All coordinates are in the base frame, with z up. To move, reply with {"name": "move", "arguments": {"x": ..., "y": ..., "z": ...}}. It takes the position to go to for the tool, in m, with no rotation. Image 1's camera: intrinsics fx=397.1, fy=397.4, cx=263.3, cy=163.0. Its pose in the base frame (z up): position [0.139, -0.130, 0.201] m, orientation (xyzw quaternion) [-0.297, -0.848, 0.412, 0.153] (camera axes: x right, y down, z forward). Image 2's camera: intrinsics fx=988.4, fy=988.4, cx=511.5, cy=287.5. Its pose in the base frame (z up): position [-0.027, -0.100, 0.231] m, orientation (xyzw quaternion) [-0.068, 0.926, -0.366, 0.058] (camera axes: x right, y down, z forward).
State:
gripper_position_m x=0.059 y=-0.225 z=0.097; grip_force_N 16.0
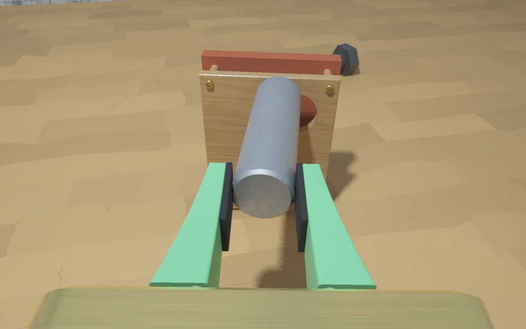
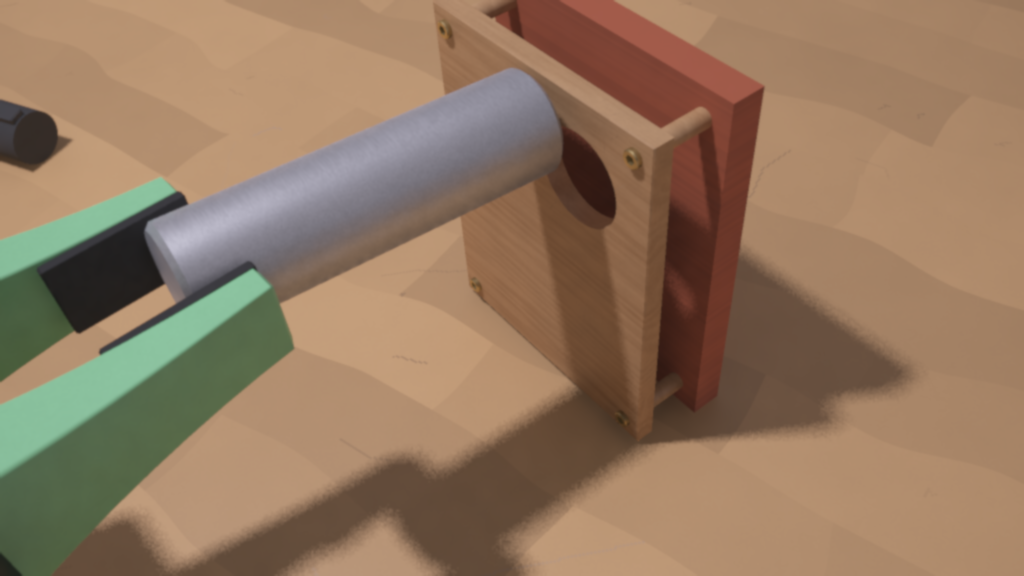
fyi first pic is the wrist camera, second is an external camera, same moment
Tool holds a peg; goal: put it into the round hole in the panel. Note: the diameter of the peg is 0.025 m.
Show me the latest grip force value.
16.0 N
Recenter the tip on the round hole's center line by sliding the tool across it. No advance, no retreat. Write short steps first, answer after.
Now at x=0.059 y=-0.225 z=0.097
Move by x=-0.007 y=0.007 z=-0.014
x: 0.059 - 0.007 = 0.052
y: -0.225 + 0.007 = -0.218
z: 0.097 - 0.014 = 0.083
Answer: {"name": "move", "arguments": {"x": 0.052, "y": -0.218, "z": 0.083}}
